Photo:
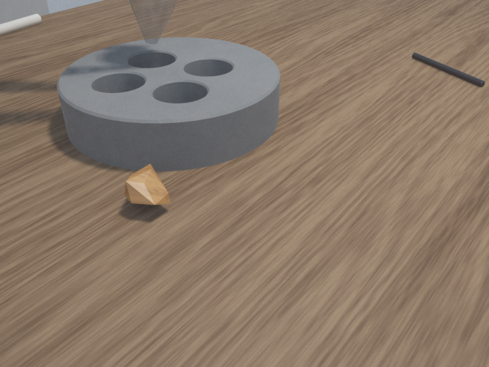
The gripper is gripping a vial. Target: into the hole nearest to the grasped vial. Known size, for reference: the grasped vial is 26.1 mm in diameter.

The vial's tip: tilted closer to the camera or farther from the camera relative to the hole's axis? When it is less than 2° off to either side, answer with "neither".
farther
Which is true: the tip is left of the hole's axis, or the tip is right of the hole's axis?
right
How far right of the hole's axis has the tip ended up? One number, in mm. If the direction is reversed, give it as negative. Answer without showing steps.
1.0
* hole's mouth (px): [151, 58]
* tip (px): [151, 41]
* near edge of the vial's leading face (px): [151, 44]
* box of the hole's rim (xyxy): [127, 50, 175, 67]
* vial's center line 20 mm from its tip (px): [152, 5]
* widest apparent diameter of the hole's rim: 48 px
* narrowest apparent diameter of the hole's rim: 17 px
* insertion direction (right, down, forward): [0.00, 0.83, 0.56]
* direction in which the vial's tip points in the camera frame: [-0.14, 0.79, 0.60]
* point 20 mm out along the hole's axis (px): [147, 22]
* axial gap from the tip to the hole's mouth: 9.5 mm
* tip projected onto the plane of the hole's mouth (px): [153, 58]
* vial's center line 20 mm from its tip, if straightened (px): [147, 4]
